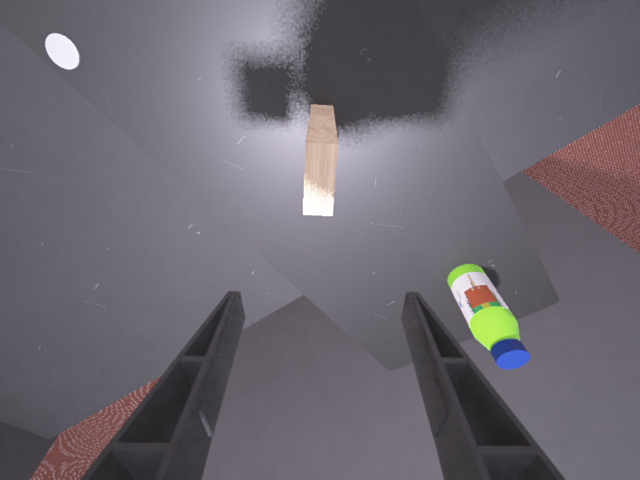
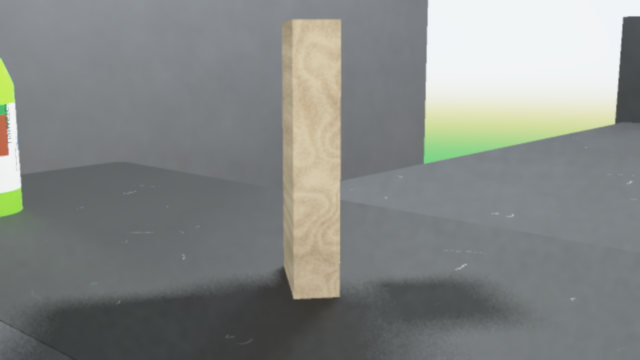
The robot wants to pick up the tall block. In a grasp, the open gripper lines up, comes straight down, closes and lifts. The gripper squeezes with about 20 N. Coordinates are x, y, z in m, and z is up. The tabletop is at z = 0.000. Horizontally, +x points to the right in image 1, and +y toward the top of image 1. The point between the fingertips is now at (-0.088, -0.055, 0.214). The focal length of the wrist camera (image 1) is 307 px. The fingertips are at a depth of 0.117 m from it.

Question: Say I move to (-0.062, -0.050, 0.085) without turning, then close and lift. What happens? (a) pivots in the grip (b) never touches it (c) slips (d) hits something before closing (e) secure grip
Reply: d
